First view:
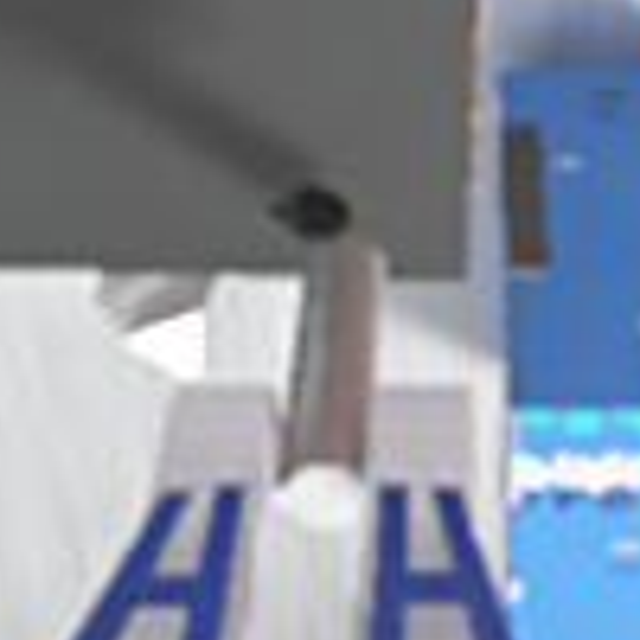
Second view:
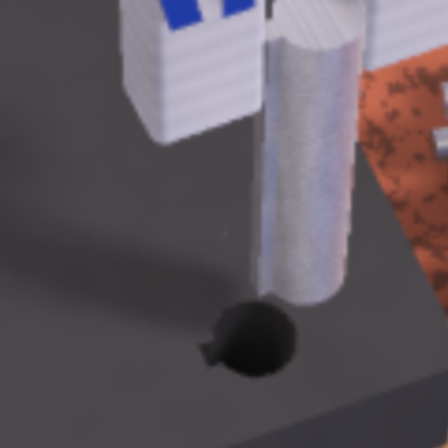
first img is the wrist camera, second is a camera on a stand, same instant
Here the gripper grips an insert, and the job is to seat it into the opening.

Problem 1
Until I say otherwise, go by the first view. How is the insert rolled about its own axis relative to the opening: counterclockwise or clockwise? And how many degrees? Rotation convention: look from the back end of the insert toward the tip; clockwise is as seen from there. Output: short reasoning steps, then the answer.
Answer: Across its tip, its midline runs from (311, 266) to (390, 265)
Matched to the opening, that would run from (311, 265) to (390, 266)
So it's rolled about 2° counterclockwise
=> Counterclockwise, 2°
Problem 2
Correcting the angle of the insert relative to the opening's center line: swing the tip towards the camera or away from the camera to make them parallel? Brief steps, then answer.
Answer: If it were straight, the insert would be seen about 40° from end-on
It's seen about 35° from end-on
Its back end leans 40 - 35 = 5° towards the camera, so its tip points away from the camera
=> Towards
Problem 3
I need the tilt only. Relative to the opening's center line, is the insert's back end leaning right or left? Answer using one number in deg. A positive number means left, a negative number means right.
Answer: 0
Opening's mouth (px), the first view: (315, 215)
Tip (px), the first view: (351, 265)
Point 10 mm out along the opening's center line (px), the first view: (308, 269)
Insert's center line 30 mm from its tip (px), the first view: (333, 438)
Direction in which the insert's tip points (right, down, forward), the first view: [-0.02, -0.52, 0.85]
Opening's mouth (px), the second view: (253, 338)
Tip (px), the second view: (303, 270)
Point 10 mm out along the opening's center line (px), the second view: (259, 290)
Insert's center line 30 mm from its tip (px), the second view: (315, 76)
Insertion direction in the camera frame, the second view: [0.00, 0.49, 0.87]
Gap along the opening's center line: 9.9 mm
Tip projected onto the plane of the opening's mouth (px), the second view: (297, 318)
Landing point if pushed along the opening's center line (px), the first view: (355, 212)
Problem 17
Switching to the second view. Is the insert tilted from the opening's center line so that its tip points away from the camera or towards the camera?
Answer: Towards
